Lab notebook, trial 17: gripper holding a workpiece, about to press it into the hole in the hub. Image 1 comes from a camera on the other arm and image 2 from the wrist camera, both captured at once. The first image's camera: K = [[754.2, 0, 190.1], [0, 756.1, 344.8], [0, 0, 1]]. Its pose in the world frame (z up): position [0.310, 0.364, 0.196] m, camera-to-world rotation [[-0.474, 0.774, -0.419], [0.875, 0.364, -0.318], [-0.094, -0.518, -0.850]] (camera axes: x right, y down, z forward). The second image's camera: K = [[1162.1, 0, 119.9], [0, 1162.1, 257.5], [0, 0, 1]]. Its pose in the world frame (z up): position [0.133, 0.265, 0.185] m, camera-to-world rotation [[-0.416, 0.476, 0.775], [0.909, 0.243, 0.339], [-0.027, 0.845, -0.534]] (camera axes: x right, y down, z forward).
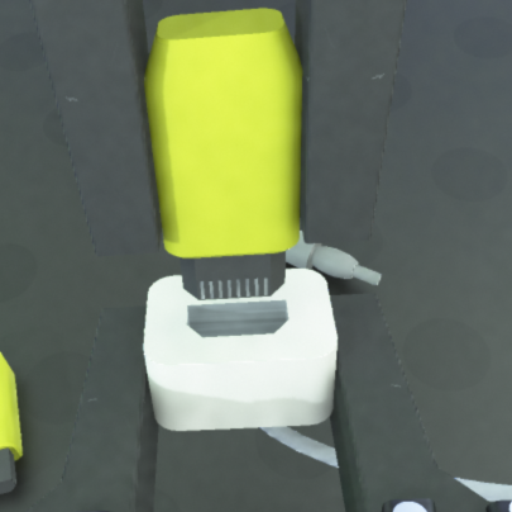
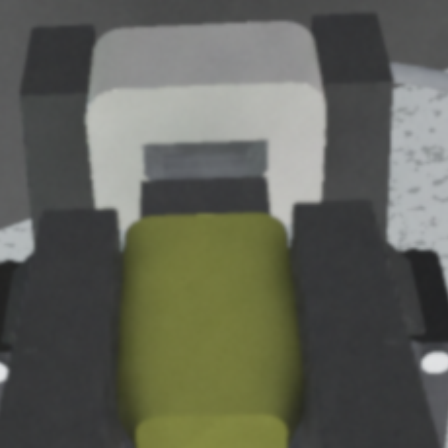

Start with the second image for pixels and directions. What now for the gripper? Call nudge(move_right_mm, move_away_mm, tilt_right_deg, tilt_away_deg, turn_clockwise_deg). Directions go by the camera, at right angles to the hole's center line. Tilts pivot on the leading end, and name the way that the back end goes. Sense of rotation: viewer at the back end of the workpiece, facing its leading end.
nudge(0.3, 0.0, 0, 0, 0)
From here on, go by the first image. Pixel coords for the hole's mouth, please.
x=237, y=318
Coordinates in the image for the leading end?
x=233, y=283
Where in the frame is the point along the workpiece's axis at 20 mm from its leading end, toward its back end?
x=228, y=176
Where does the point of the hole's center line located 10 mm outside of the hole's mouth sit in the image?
x=234, y=271
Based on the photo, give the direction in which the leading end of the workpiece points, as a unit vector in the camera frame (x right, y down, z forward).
[0.08, 0.74, 0.67]
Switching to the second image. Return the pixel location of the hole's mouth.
x=205, y=167
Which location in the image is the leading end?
x=204, y=201
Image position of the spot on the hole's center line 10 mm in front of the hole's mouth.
x=206, y=212
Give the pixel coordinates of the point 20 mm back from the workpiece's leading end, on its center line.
x=207, y=302
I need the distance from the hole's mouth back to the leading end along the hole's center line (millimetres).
7.6
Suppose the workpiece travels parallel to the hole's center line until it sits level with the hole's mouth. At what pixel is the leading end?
x=203, y=167
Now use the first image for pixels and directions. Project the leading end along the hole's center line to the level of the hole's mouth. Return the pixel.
x=235, y=318
